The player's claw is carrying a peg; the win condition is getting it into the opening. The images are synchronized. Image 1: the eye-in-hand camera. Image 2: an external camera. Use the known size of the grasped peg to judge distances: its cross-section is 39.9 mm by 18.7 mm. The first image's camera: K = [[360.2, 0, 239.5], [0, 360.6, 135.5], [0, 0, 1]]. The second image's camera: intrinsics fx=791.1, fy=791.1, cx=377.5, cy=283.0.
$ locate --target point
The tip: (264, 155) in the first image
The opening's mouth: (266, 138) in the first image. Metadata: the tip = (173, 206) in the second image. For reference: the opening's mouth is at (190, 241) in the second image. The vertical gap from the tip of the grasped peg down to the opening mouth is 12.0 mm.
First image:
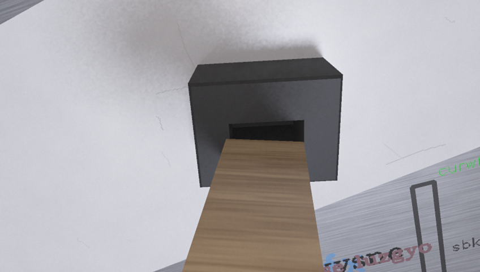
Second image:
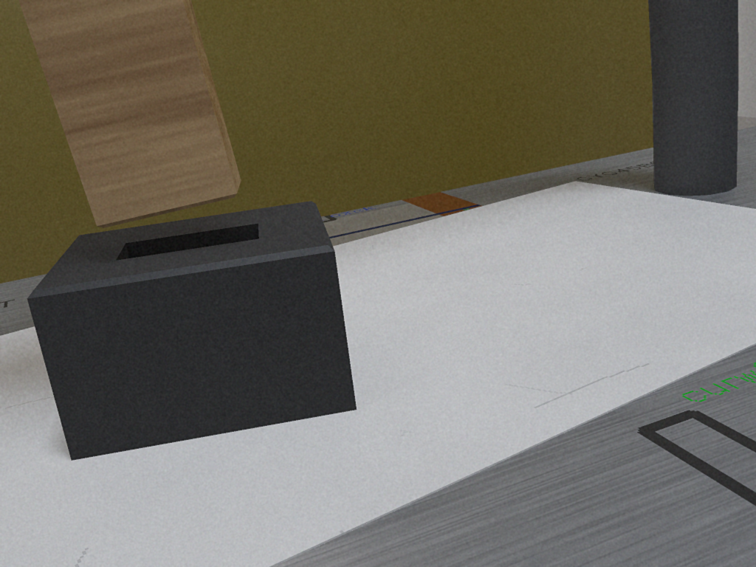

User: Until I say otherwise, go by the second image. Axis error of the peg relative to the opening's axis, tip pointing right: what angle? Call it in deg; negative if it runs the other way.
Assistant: 6
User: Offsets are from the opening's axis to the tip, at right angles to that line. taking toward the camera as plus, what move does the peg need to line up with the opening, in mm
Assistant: -4 mm
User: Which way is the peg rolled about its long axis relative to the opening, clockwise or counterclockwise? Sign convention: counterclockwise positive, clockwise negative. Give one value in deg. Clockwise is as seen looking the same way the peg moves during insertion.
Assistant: -3
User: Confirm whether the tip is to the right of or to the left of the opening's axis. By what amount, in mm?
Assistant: left, 3 mm
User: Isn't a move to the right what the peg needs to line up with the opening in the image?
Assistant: Yes
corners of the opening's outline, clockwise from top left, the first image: (228, 123), (304, 119), (303, 153), (231, 156)
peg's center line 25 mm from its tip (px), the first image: (262, 179)
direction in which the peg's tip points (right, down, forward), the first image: [0.10, -0.39, 0.91]
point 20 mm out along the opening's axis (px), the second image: (177, 175)
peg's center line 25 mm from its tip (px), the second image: (146, 121)
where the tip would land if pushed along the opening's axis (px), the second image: (181, 245)
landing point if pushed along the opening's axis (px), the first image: (262, 146)
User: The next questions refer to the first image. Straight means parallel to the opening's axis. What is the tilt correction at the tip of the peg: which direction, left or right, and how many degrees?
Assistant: Left, 6°
